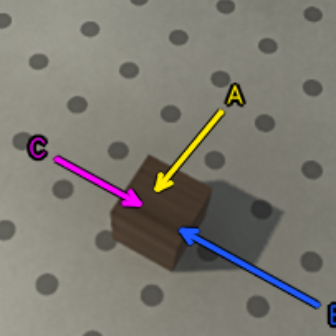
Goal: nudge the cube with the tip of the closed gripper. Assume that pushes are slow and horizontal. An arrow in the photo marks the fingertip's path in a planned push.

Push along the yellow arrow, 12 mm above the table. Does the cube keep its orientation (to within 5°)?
No.
